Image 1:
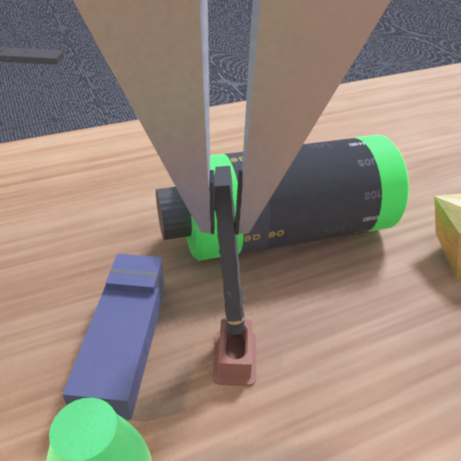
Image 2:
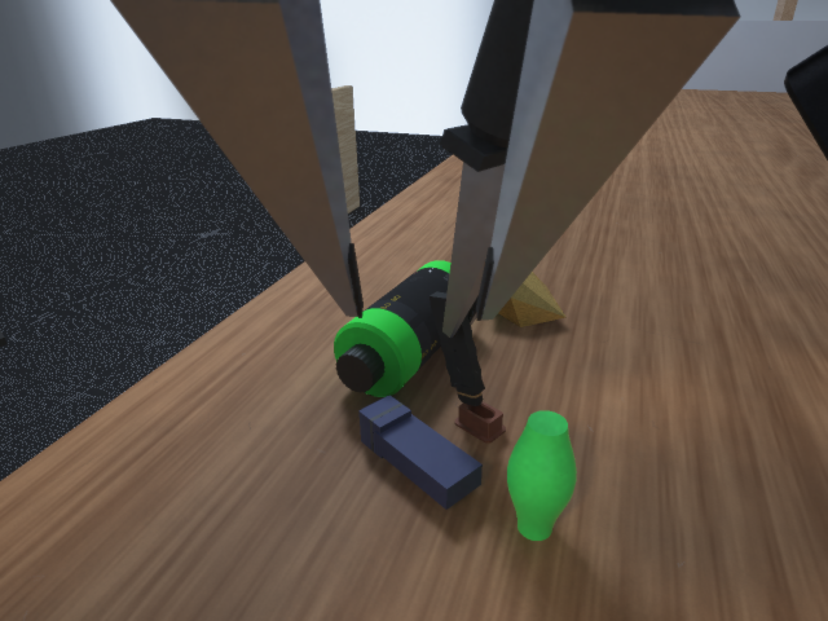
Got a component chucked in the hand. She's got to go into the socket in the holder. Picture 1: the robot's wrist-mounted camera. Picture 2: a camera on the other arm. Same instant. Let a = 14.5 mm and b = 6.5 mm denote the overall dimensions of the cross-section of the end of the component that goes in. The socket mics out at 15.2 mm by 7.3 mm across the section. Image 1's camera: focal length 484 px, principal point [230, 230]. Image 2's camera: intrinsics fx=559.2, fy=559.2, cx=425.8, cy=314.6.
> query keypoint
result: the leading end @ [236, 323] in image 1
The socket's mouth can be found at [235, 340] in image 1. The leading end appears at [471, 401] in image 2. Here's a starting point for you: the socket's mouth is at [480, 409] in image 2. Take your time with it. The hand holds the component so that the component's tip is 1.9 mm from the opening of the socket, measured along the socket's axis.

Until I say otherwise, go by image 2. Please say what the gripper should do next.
Tilt the component's rear end 14 deg right and 3 deg closer to the camera, pivoting on its leading end. Move the component 5.0 mm right and 3.8 mm closer to the camera. Then push it straight in.
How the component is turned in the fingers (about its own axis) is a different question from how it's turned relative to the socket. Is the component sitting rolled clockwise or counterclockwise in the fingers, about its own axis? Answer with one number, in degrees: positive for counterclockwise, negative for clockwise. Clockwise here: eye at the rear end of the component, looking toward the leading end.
-1
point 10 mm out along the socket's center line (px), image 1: [236, 323]
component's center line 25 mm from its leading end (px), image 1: [230, 267]
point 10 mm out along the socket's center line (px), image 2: [481, 393]
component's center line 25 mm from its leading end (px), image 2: [461, 359]
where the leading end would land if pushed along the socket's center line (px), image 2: [471, 404]
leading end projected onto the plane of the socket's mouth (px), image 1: [236, 326]
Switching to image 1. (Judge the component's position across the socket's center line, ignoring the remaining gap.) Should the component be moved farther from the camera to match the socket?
No
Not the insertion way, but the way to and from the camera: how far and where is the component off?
6.2 mm too far from the camera
